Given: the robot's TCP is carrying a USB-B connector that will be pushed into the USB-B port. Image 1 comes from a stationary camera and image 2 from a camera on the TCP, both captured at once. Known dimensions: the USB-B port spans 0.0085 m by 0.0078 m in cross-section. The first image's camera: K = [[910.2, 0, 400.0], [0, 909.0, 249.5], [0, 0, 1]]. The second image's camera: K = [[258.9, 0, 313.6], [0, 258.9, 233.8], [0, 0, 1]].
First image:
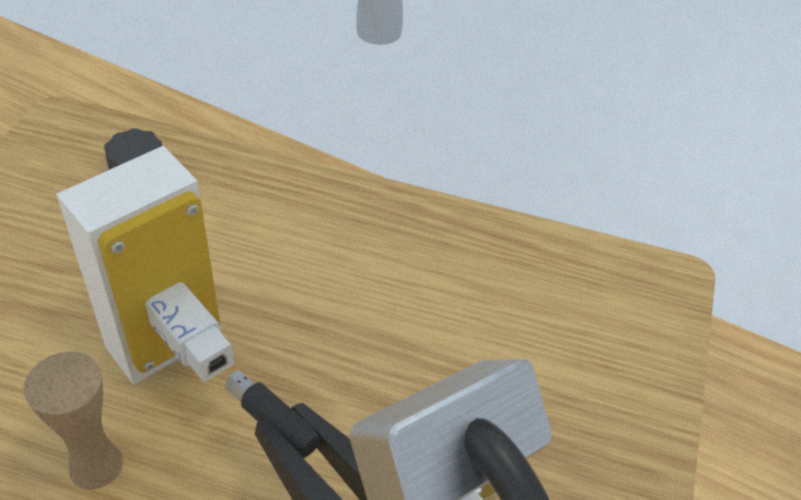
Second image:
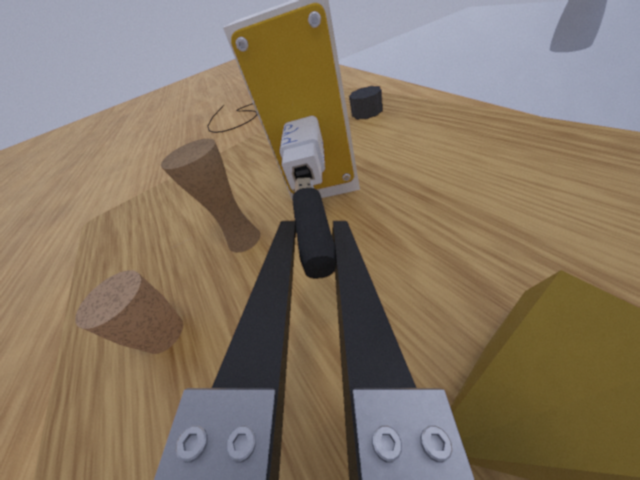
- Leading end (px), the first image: (232, 378)
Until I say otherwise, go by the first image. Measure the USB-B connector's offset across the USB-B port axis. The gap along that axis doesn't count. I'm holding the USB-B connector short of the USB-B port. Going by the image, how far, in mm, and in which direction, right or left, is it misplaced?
1 mm, right
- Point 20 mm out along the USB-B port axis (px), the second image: (301, 198)
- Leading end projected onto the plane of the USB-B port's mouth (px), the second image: (303, 172)
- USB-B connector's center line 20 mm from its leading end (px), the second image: (308, 211)
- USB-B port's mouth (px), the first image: (217, 363)
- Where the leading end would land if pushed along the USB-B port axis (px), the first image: (218, 361)
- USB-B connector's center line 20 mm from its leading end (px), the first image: (263, 405)
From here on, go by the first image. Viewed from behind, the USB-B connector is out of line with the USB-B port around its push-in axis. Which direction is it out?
Clockwise
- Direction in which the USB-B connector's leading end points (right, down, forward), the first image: [-0.74, -0.52, 0.43]
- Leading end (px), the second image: (303, 185)
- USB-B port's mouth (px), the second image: (302, 173)
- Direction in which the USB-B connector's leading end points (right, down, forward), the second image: [-0.13, -0.67, 0.73]
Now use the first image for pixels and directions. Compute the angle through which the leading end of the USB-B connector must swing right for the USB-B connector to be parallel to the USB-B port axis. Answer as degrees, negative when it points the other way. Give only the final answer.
7
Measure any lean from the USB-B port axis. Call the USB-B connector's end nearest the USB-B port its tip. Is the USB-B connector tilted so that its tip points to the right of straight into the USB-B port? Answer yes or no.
no
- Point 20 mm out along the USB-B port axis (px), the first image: (242, 393)
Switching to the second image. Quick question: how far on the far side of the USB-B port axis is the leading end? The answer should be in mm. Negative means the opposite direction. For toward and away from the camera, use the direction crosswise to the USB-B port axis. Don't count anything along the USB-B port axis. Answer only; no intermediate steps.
-1
